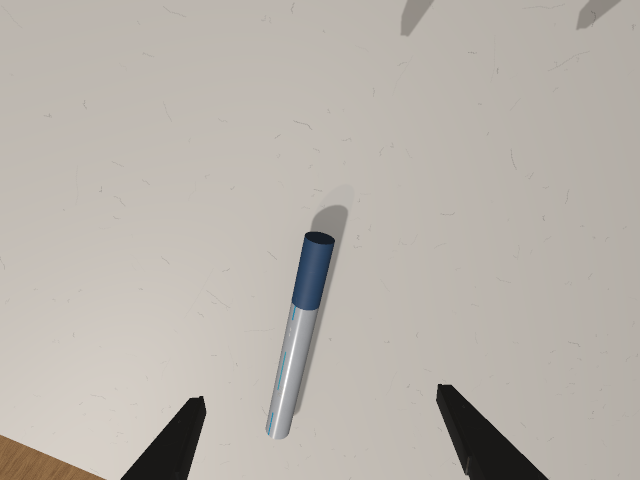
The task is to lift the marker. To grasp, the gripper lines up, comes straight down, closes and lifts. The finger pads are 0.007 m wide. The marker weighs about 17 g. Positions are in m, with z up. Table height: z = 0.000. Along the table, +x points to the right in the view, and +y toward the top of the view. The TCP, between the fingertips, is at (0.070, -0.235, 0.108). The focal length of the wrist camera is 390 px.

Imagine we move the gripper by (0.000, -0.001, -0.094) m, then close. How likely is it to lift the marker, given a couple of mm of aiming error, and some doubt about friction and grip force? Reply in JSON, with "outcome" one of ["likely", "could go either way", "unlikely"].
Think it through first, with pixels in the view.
Open fingertips: (247, 263) and (380, 256)
Their height above the table: 0.014 m
Way in: clear.
The fingers overlap it by 0.002 m from their tips.
They meet a corner or a slope.
That's too steep for friction to hold.
Answer: {"outcome": "unlikely"}
